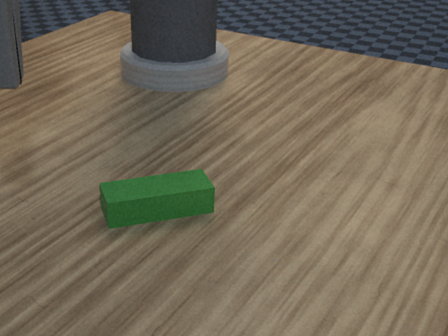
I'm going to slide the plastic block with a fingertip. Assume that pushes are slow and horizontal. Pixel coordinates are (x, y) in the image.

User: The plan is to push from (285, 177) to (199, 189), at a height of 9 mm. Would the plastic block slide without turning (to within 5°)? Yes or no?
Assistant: Yes
